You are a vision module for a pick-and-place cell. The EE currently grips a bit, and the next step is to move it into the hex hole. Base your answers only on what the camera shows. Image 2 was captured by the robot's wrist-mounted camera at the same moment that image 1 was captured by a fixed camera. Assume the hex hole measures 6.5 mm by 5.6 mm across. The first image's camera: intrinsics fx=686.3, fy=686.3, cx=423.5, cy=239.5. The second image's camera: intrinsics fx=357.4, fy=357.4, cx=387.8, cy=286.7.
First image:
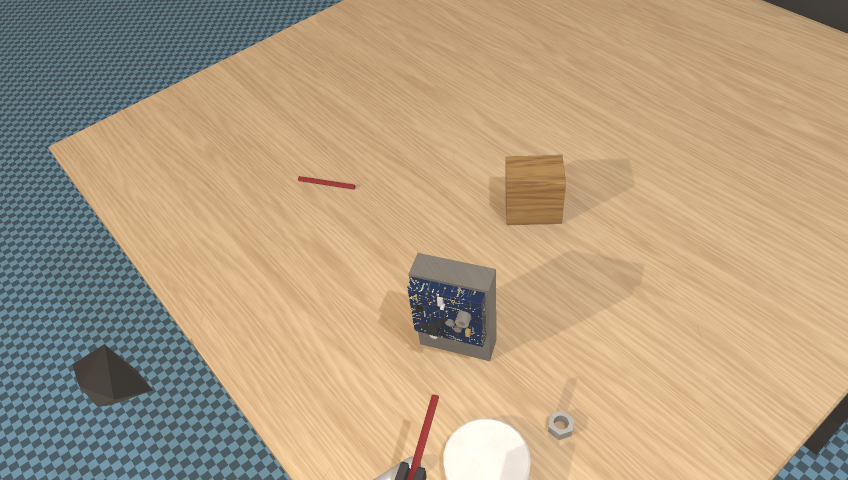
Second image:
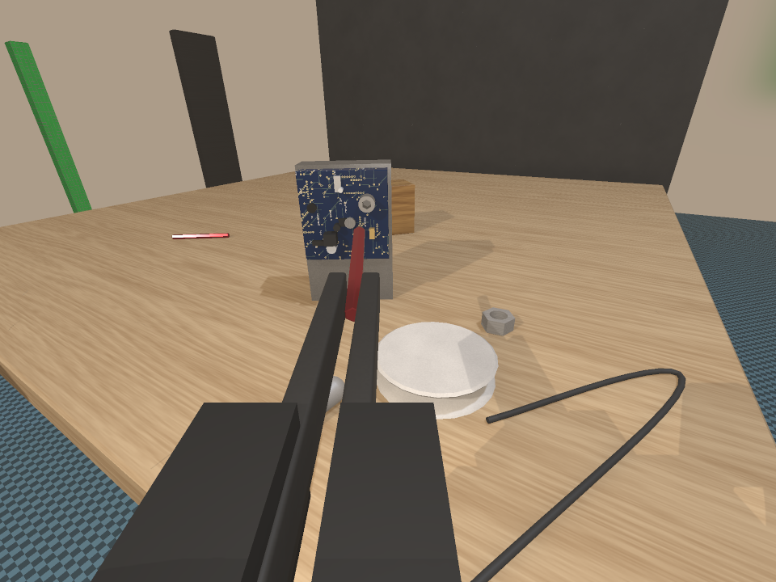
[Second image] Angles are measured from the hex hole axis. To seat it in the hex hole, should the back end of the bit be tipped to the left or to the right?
left

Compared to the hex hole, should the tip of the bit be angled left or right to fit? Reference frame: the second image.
Right.

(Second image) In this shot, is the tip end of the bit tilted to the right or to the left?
It's tilted to the left.

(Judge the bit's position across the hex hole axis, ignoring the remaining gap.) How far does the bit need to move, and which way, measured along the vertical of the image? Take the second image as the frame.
1.9 mm toward the bottom

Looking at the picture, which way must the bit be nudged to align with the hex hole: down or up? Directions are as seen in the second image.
Down

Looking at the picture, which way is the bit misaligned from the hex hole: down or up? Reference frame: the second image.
Up

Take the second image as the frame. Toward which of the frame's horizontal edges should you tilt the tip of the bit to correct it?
Toward the bottom edge

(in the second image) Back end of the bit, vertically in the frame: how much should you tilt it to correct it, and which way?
7°, up

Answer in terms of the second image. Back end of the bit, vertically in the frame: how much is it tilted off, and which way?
7°, down
